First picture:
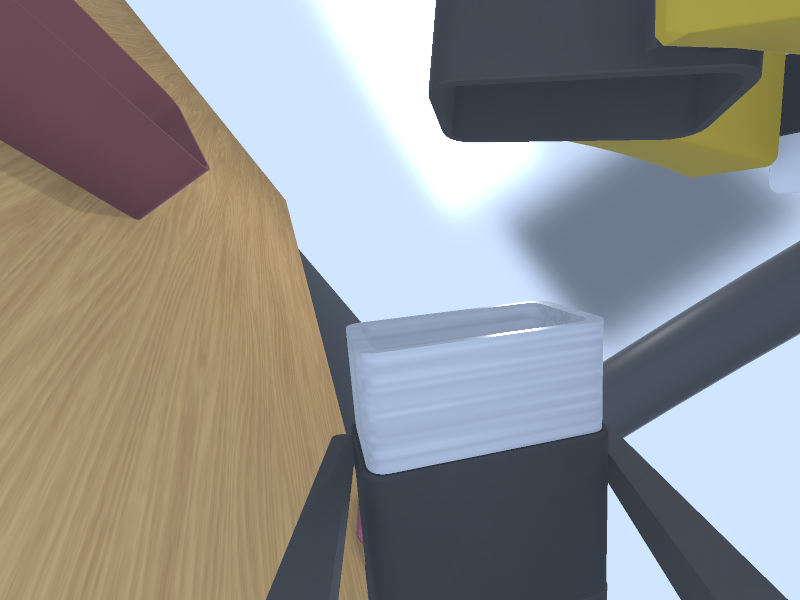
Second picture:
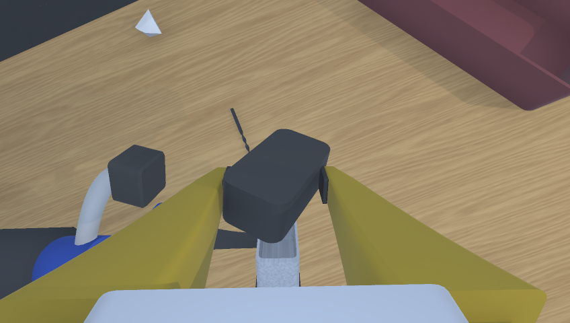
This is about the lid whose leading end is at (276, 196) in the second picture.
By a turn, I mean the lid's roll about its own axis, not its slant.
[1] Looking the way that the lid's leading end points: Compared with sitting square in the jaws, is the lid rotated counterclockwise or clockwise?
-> Clockwise
